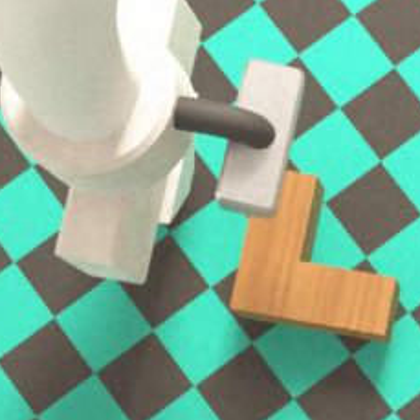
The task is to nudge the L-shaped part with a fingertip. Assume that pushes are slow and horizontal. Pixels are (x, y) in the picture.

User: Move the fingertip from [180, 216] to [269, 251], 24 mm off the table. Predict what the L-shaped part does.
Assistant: It slides along with almost no turn.
